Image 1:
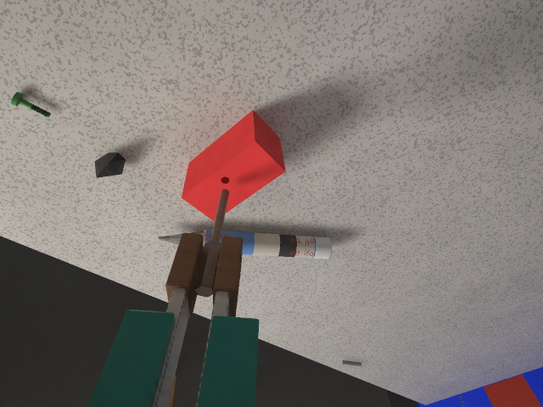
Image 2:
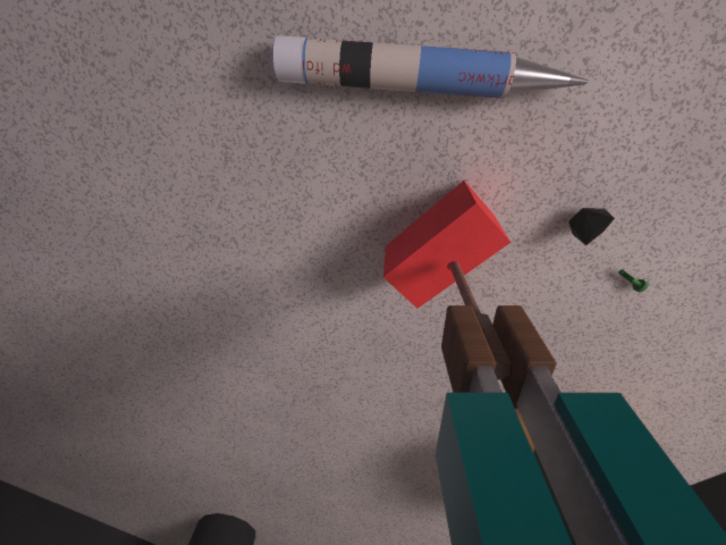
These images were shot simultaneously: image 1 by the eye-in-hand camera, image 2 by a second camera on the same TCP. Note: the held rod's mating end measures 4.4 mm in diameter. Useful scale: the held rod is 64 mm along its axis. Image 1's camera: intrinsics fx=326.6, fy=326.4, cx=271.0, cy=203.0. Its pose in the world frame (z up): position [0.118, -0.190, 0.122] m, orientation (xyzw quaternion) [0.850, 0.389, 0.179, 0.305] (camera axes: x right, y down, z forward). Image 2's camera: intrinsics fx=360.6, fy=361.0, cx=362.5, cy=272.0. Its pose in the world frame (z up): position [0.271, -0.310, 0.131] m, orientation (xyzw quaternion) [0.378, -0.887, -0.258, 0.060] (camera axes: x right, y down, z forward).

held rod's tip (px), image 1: (225, 192)
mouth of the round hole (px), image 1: (225, 180)
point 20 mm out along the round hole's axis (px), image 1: (223, 204)
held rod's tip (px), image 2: (454, 265)
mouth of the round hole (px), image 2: (452, 266)
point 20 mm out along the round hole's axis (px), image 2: (458, 289)
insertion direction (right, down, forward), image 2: [0.09, -0.50, 0.86]
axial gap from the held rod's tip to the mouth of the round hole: 5.6 mm
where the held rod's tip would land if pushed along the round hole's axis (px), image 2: (452, 259)
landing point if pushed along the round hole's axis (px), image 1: (225, 185)
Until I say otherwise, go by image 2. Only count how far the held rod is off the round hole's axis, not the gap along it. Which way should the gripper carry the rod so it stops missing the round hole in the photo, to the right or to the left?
It should carry it to the left.
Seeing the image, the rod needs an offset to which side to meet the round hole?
The left
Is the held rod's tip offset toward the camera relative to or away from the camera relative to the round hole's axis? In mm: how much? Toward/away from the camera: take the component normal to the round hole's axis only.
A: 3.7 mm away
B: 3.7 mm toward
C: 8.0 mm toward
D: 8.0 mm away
B
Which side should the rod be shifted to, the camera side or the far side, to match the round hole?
The far side, 3.7 mm.
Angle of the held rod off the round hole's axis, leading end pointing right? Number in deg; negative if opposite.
-4
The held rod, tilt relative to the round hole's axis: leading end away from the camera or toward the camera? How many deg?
3° toward
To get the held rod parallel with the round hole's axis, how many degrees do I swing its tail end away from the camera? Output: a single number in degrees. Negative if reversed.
-3
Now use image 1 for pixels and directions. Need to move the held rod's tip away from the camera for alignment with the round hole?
no
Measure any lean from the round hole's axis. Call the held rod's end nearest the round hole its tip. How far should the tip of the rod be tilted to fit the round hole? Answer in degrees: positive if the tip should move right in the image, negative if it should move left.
-5°
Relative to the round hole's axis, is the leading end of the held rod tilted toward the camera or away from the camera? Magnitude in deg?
1° away
